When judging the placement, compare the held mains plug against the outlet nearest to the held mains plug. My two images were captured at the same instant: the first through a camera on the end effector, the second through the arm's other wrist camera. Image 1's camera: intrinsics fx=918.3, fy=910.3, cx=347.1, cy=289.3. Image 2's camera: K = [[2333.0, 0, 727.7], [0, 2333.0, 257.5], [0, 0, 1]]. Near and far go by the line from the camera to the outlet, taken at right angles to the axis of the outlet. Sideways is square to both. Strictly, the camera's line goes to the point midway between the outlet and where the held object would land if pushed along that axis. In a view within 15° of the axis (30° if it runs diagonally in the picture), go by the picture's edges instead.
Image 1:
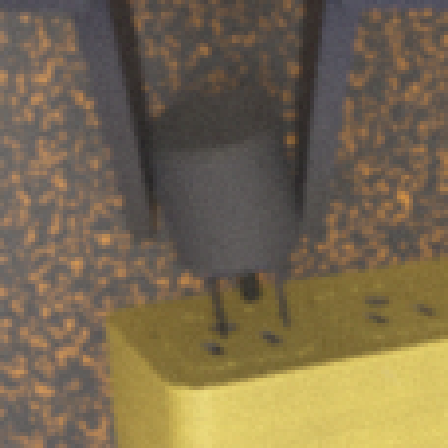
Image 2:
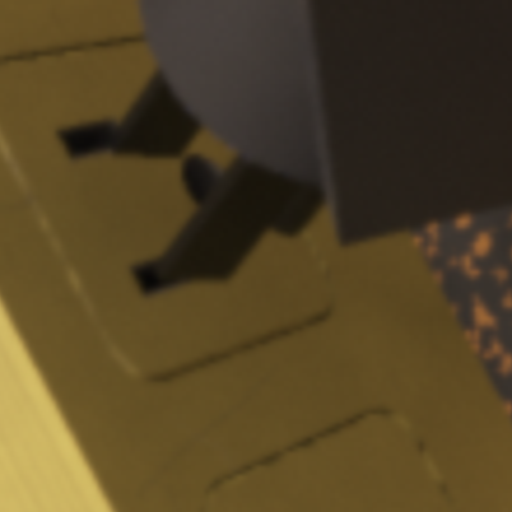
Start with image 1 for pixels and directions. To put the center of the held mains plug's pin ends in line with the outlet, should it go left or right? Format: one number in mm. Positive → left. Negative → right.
+4.4

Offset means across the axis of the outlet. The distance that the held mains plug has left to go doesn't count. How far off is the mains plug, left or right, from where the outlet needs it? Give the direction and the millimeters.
4.4 mm right

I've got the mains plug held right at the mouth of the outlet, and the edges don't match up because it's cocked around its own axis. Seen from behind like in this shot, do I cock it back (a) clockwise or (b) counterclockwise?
b

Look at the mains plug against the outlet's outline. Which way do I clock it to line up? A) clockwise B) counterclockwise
B

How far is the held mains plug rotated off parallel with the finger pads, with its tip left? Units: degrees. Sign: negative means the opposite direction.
-9

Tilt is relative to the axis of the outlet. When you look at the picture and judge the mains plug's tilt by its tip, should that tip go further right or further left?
The tip should go further left.

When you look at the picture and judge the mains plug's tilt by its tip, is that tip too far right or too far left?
The tip is too far right.

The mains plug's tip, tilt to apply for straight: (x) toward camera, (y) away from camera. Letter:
x

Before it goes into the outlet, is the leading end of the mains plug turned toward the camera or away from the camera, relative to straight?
away
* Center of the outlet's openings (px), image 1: (233, 335)
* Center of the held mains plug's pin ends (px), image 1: (254, 312)
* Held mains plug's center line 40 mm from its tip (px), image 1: (217, 138)
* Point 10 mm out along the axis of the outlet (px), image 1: (231, 290)
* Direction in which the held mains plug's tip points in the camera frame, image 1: [0.12, 0.84, 0.53]
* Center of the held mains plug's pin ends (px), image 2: (219, 215)
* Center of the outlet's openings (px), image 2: (166, 196)
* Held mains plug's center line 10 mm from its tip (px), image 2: (275, 141)
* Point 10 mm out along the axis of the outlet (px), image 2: (248, 141)
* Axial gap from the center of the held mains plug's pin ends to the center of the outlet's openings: 4.9 mm
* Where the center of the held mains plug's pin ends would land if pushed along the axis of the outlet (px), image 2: (178, 242)
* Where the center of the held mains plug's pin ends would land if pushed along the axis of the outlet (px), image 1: (254, 334)

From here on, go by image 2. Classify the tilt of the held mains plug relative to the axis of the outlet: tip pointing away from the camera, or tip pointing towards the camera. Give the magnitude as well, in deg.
Away, 8°

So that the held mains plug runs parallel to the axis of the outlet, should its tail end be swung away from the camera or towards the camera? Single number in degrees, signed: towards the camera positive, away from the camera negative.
-8
